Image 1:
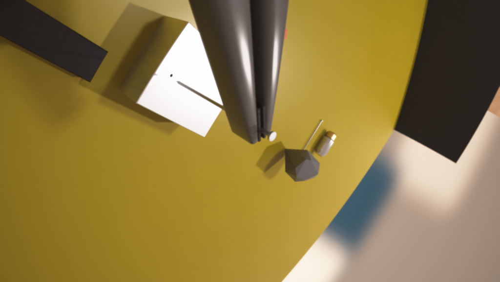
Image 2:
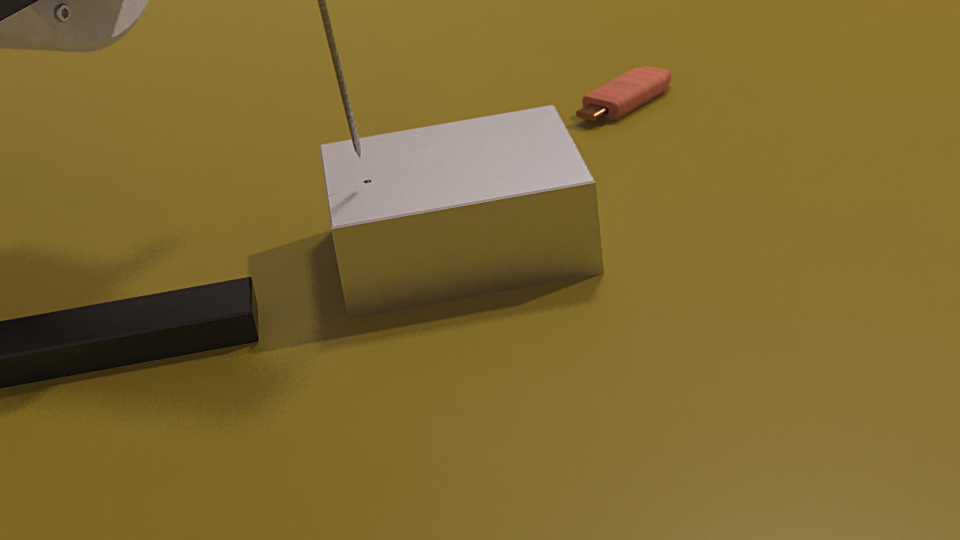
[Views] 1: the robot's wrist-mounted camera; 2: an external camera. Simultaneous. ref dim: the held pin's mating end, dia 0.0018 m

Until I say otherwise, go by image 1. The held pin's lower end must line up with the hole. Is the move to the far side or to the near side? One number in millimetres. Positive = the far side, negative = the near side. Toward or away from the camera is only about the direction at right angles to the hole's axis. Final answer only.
1

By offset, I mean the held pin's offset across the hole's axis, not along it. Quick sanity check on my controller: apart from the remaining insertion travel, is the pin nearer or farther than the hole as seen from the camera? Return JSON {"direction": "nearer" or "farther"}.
{"direction": "nearer"}
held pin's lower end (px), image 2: [360, 158]
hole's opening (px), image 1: [171, 75]
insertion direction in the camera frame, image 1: [-0.73, -0.45, 0.52]
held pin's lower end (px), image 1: [176, 81]
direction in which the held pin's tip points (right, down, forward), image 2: [0.18, 0.85, 0.49]
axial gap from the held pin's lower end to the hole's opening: 8 mm
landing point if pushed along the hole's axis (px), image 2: [364, 184]
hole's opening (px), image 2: [367, 181]
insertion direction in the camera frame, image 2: [0.12, 0.87, 0.48]
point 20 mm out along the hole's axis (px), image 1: [191, 86]
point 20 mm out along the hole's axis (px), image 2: [355, 111]
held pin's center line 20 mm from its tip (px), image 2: [342, 87]
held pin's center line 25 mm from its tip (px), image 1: [202, 95]

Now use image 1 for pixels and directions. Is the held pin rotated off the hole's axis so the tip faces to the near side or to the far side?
far side
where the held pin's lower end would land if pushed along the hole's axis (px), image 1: [169, 77]
